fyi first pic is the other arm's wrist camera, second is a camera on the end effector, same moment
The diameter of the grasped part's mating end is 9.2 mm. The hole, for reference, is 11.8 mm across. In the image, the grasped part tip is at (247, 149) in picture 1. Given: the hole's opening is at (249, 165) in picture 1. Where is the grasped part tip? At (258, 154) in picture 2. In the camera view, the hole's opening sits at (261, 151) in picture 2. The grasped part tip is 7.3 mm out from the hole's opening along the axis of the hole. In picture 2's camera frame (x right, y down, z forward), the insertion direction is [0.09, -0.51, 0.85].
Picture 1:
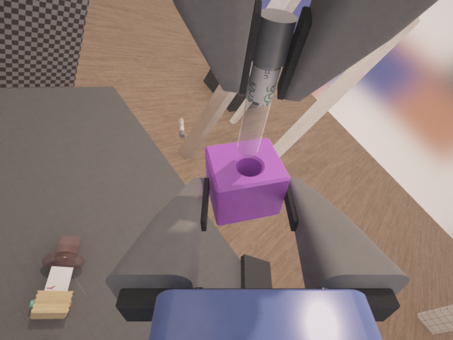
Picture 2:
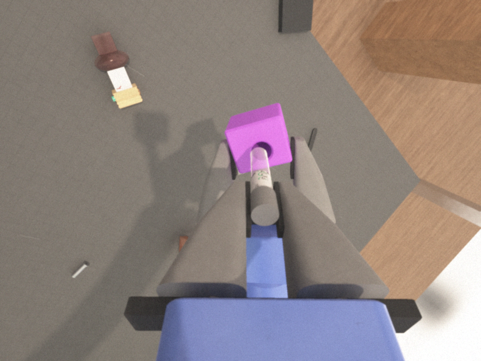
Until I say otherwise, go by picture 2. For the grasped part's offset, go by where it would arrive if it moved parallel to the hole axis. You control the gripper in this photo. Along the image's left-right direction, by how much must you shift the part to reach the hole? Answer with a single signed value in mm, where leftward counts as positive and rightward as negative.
-1.6 mm

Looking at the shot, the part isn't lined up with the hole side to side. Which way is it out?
Left

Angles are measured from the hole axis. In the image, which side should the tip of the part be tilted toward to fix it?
Right

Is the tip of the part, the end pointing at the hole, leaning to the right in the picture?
No

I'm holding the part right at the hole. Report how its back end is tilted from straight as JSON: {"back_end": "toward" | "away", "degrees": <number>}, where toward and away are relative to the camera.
{"back_end": "away", "degrees": 2}

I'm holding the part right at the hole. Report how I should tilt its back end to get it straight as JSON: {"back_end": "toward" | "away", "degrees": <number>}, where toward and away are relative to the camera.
{"back_end": "toward", "degrees": 2}

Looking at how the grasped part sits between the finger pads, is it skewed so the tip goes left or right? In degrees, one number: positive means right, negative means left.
0

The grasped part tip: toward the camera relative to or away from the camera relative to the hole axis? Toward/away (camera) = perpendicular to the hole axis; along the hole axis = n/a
Toward

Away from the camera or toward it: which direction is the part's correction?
Away from the camera.
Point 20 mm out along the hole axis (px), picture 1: (253, 129)
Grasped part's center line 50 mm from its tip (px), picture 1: (276, 24)
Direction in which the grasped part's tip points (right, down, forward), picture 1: [-0.10, 0.65, 0.75]
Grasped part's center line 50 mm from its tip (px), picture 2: (264, 211)
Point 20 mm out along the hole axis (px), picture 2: (260, 168)
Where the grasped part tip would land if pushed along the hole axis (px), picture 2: (258, 148)
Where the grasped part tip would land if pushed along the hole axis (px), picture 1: (245, 161)

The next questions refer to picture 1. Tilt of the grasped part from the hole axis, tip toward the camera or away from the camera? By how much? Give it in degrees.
Away, 1°
